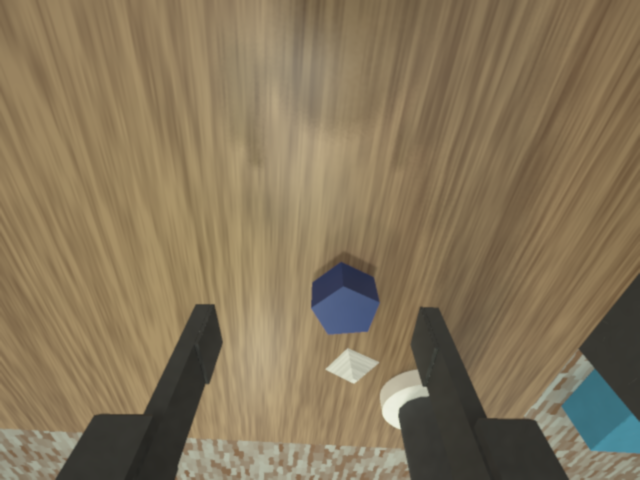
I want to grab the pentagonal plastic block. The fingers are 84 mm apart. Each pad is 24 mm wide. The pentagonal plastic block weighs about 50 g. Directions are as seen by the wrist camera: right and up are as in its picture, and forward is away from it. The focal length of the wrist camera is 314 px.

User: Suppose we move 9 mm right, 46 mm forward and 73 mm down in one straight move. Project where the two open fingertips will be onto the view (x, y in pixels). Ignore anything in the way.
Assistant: (260, 428) and (406, 430)

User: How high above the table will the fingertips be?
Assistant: 111 mm

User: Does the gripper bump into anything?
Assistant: No.
